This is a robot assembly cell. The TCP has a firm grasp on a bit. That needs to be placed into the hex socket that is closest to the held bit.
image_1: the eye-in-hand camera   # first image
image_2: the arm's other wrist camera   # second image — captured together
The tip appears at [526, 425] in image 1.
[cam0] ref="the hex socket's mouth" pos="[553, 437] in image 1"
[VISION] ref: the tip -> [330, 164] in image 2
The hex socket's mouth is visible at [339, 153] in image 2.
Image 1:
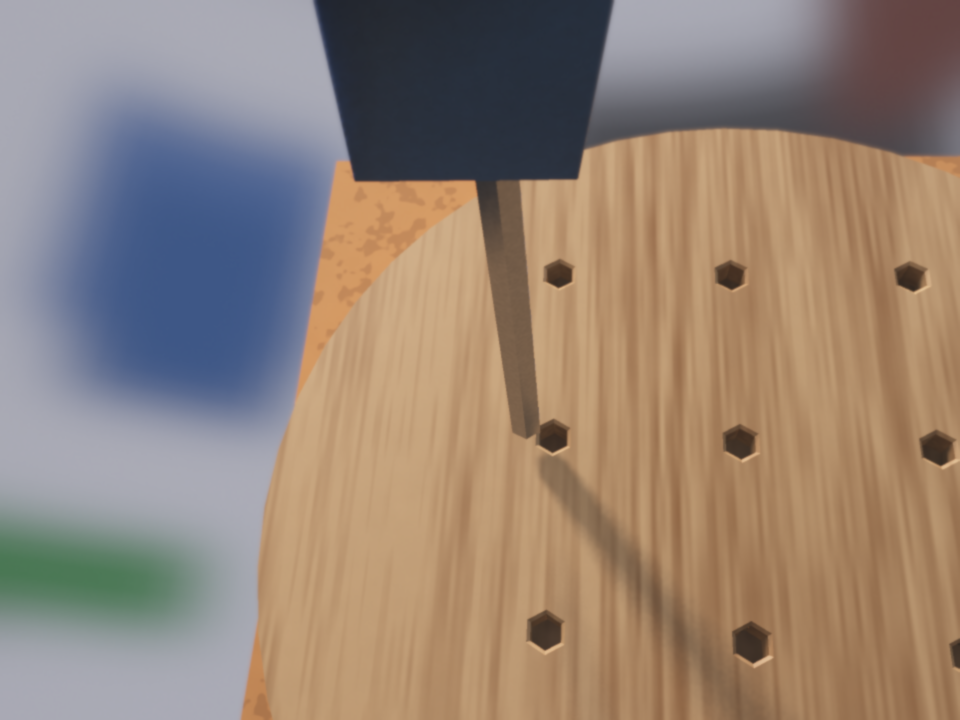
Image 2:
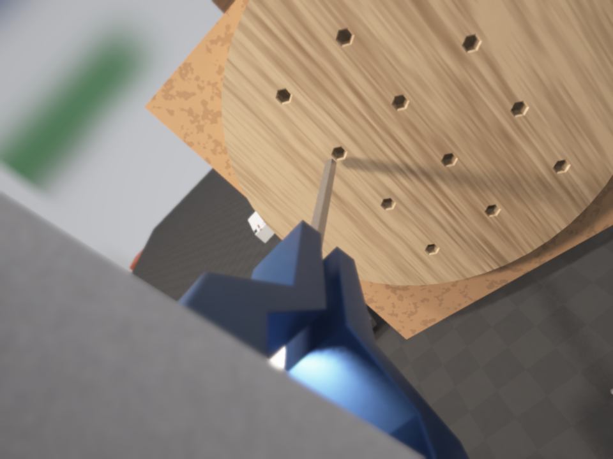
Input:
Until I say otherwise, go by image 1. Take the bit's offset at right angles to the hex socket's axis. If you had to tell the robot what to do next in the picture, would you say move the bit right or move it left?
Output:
I'd say move it right.
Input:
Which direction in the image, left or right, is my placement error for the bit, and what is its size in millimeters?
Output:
Left, 3.8 mm
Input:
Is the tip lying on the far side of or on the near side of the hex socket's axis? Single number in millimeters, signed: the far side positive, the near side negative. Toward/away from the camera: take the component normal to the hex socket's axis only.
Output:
+0.8
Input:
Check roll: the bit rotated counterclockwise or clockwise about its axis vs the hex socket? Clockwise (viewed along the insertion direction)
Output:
counterclockwise
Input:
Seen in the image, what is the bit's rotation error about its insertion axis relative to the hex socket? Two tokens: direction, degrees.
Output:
anticlockwise 5.1
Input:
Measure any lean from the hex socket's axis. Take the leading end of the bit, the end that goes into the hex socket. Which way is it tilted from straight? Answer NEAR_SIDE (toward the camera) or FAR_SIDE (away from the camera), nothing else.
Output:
NEAR_SIDE
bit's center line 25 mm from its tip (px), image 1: [516, 337]
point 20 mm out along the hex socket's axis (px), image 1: [548, 383]
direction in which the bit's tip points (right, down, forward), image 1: [0.09, 0.49, 0.86]
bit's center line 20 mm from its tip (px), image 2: [325, 187]
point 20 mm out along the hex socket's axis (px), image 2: [338, 178]
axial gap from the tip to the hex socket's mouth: 3.9 mm
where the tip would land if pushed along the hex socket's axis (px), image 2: [330, 159]
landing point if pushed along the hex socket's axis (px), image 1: [527, 434]
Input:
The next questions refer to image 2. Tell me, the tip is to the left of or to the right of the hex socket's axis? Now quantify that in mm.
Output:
left, 2.9 mm
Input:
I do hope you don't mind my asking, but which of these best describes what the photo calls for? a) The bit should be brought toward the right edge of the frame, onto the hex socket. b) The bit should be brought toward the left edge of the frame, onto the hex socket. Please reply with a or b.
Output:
a
